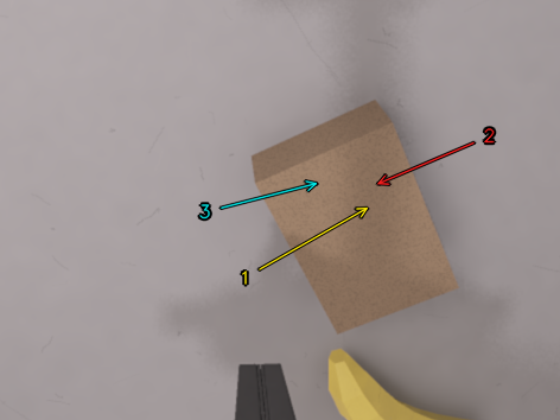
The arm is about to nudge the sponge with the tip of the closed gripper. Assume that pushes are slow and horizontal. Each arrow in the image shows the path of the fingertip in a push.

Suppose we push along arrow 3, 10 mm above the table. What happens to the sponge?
It slides, and turns clockwise by about 25° (seen from above).
